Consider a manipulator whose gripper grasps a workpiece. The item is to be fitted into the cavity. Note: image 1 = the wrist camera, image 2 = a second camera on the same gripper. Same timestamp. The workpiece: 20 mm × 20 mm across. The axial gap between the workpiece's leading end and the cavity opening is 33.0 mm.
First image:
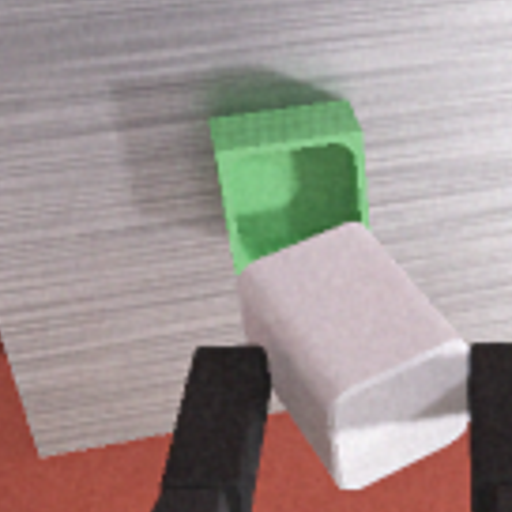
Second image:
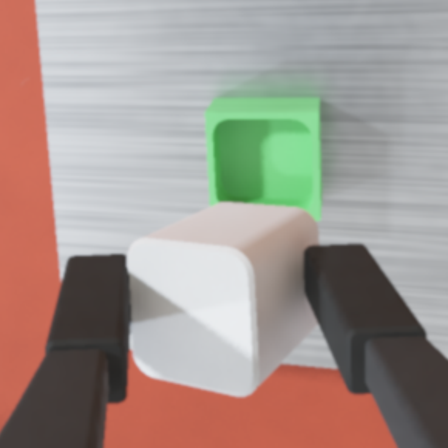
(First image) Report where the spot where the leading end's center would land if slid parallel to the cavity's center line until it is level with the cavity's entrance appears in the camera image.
[272, 179]

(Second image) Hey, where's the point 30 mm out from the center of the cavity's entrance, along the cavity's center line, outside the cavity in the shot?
[244, 224]

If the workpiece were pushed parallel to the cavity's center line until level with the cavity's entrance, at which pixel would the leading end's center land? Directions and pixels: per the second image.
[279, 191]

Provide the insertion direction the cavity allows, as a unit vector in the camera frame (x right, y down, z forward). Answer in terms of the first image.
[-0.26, -0.57, 0.78]

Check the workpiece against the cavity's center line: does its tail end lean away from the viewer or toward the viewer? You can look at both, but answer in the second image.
Toward

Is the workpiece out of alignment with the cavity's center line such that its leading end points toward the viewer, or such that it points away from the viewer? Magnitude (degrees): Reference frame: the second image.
4 deg away

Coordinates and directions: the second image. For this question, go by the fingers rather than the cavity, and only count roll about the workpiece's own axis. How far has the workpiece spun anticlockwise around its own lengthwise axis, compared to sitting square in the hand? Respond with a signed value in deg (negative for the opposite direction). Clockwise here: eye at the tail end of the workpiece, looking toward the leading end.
0

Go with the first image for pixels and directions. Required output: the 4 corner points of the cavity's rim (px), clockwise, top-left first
[226, 158], [354, 140], [363, 247], [243, 267]

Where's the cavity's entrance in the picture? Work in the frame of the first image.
[297, 205]

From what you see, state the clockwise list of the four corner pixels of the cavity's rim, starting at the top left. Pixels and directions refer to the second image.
[211, 118], [311, 119], [313, 214], [216, 210]

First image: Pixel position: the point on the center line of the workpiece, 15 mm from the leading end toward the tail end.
[358, 360]

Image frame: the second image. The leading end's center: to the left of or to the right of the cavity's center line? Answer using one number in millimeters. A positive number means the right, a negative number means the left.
4.8

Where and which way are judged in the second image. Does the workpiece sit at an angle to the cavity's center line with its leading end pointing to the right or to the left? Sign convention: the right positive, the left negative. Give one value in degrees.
19

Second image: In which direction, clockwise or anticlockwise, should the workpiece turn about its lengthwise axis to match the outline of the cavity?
Clockwise

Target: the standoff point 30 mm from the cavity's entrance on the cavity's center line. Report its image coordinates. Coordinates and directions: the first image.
[330, 307]

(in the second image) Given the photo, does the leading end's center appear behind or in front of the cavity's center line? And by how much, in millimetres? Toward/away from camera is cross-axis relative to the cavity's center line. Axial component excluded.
4.3 mm behind

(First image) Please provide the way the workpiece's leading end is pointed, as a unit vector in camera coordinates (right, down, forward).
[-0.53, -0.61, 0.58]

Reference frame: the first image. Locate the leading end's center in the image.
[306, 292]

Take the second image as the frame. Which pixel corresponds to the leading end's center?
[264, 263]

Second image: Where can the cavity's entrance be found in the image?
[262, 166]

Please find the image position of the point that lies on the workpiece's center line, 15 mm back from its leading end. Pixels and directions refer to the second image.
[225, 289]

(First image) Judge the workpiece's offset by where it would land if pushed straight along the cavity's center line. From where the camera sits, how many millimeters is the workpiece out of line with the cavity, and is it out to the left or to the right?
2.6 mm, to the left

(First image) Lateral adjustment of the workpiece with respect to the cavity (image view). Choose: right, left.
Right

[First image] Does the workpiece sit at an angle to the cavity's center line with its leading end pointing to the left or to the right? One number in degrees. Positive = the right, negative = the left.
-15

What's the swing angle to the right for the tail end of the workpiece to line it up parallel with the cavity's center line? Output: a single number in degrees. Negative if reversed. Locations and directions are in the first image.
-15
